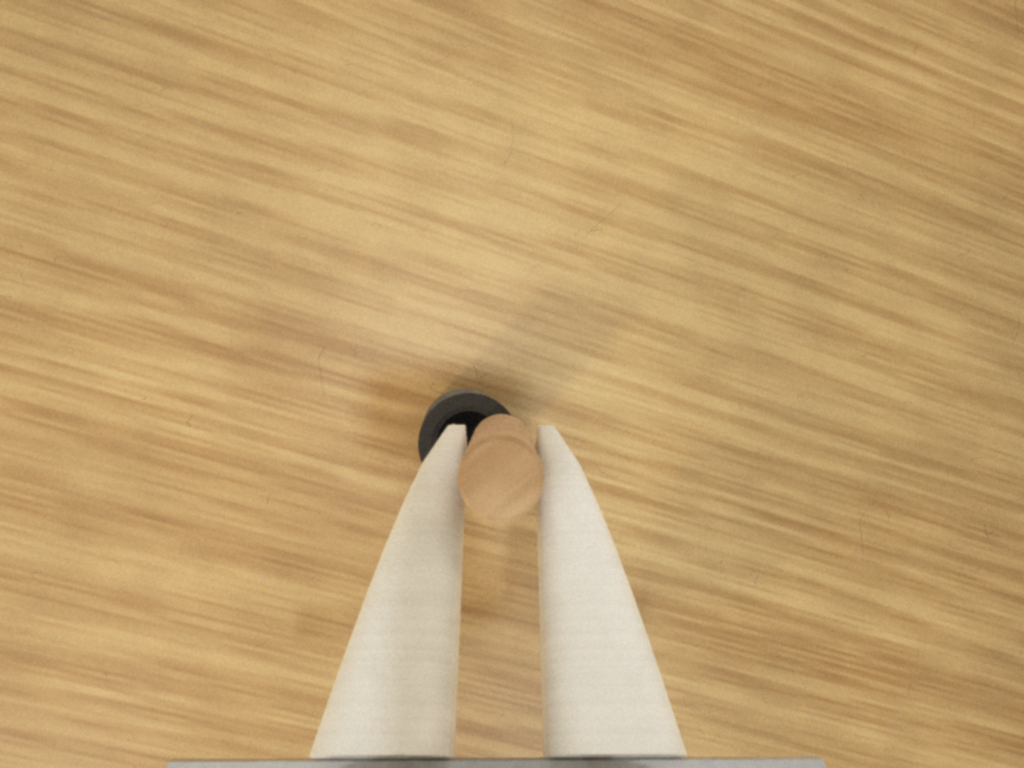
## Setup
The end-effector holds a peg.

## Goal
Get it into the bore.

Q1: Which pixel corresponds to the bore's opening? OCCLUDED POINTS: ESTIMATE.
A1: [469, 443]

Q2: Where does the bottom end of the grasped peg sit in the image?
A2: [501, 443]

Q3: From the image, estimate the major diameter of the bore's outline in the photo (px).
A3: 65

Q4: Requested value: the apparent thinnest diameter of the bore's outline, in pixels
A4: 64

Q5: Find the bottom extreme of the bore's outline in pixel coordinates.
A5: [469, 475]

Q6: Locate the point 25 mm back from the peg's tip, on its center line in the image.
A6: [501, 455]

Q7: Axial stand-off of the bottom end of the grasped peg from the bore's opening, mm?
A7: Can't tell exactly from nearly end-on: probably 0 to 10 mm. A side view would help.

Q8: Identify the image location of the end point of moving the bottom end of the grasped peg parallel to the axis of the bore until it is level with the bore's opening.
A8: [500, 442]

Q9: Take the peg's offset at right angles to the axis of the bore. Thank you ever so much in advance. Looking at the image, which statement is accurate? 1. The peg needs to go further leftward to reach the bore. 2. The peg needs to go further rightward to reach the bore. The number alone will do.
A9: 1

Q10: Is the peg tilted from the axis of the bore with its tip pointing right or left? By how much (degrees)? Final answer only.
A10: 5.8° right

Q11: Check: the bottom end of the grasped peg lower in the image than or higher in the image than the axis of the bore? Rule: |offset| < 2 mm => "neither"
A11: neither

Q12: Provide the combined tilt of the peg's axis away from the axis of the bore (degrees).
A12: 5.8
